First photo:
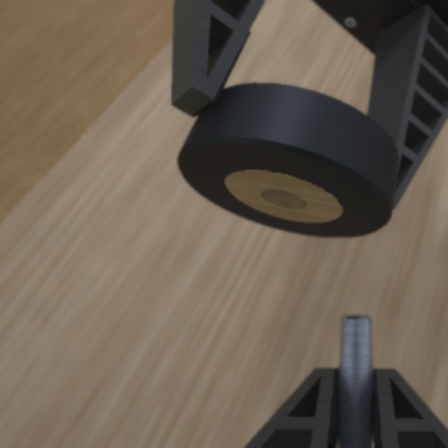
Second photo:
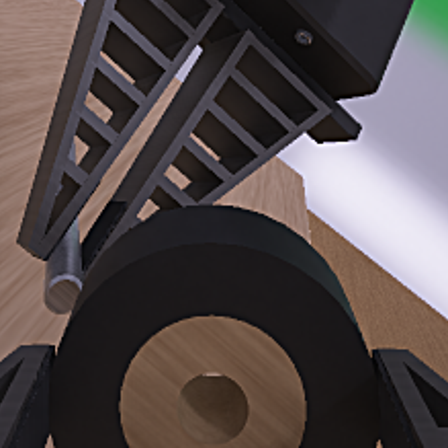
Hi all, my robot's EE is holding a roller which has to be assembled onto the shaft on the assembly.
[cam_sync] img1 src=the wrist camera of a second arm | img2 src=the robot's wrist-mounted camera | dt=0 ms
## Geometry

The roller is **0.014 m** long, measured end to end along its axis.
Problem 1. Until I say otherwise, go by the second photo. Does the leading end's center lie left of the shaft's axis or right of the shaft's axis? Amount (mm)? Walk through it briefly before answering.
Leading end at (212, 345), shaft at (63, 296)
Gap along the axis ≈ 24.2 mm
Pushed straight on, it lands at (182, 272)
Its miss has a component of 122.0 px right
Scale that way ≈ 4.97 px/mm
Offset = 122.0 / 4.97 = 24.5 mm
=> 24.5 mm right
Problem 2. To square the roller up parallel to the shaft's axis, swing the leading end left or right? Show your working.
Leading end at (212, 345)
10 mm back along its center line: (212, 389)
If it were straight, that would be at (228, 386)
The difference has a component of 16.9 px left
At about 6.55 px/mm, that's 16.9 / 6.55 = 2.6 mm
Its tail end leans asin(2.6 / 10) = 15° that way, so its leading end points right
=> Left
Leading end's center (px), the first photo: (284, 199)
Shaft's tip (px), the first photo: (356, 314)
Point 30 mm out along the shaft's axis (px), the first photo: (358, 192)
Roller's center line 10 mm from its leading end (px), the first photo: (295, 161)
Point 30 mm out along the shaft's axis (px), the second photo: (65, 405)
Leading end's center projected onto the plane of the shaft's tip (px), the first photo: (273, 319)
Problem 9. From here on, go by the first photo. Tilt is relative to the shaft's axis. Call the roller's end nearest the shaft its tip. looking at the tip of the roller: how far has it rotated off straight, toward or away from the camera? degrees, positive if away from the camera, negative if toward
-11°
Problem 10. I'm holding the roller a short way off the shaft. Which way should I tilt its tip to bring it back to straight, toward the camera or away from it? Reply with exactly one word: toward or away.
away
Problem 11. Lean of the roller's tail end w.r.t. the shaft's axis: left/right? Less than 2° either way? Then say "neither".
Right
